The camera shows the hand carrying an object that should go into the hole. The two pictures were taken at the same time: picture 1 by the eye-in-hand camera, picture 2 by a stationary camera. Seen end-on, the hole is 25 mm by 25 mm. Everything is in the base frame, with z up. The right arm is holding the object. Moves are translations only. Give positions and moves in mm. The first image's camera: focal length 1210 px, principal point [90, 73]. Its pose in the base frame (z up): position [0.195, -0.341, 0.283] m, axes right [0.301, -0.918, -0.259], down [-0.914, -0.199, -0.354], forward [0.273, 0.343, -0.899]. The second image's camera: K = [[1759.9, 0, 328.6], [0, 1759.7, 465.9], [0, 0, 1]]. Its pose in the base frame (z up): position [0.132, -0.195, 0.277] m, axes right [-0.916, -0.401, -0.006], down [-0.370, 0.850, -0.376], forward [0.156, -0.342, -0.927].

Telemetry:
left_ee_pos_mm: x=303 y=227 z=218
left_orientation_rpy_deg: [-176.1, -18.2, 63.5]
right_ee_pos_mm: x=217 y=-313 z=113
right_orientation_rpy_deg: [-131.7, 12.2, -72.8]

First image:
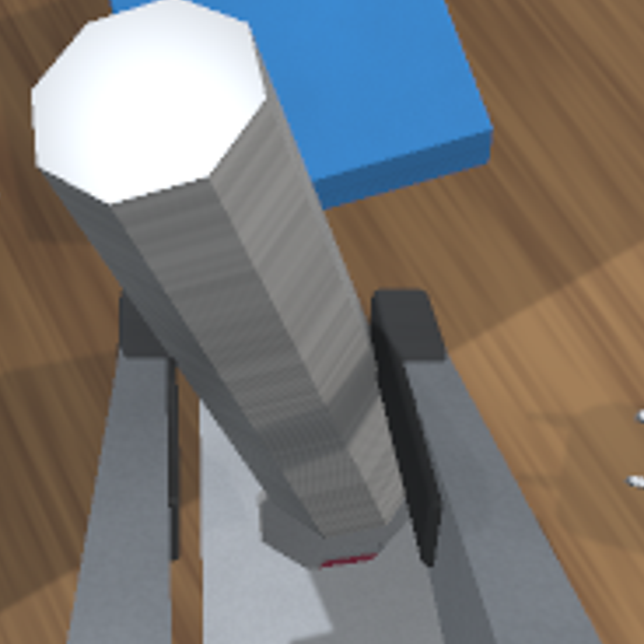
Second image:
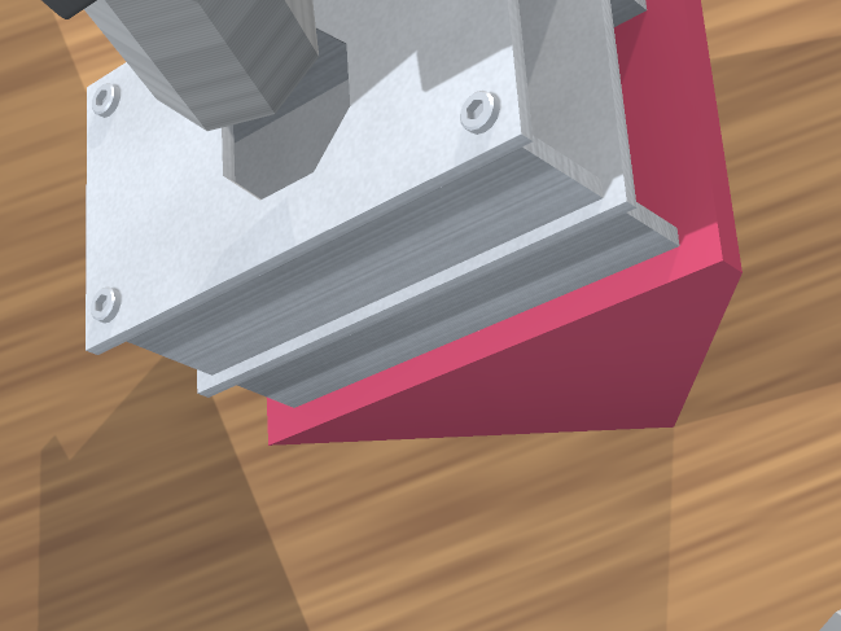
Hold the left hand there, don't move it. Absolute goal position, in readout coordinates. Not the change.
x=303 y=227 z=218
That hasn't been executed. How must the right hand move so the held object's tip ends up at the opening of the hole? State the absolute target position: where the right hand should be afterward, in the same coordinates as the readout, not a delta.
x=210 y=-313 z=102
